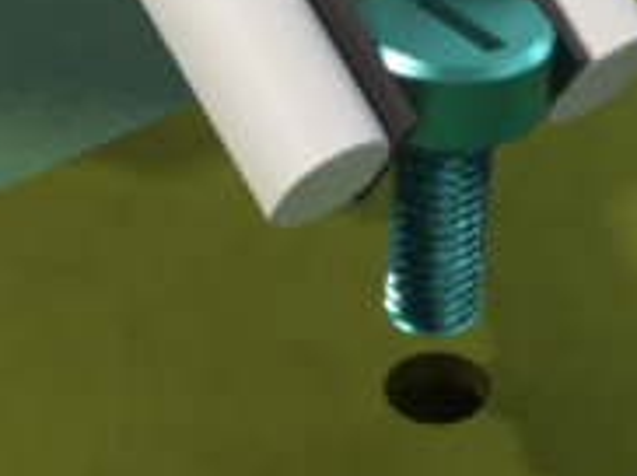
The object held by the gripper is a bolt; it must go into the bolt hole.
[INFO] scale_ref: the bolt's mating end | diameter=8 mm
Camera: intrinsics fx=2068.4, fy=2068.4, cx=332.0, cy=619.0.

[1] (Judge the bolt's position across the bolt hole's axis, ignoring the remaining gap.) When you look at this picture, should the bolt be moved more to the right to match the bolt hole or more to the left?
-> right

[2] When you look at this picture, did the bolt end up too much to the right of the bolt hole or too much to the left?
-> left

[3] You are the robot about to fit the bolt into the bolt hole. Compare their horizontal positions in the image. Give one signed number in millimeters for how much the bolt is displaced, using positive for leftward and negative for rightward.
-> +1 mm

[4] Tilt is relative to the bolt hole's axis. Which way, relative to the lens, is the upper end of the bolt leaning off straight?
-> Away from the lens

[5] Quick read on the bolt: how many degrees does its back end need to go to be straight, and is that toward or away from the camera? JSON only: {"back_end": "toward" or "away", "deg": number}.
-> {"back_end": "toward", "deg": 5}

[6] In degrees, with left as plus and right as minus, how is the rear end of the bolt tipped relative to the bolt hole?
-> -2°
